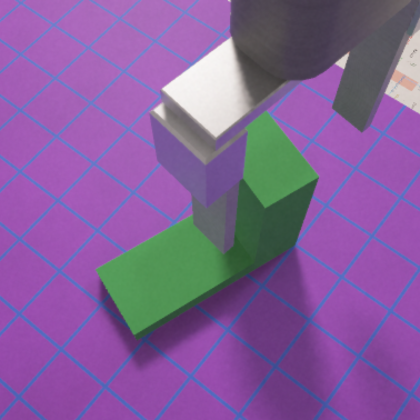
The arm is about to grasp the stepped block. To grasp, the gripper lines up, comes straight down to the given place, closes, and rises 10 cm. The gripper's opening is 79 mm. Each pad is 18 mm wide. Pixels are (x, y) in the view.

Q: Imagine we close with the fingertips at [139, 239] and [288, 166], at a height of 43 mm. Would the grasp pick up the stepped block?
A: Yes
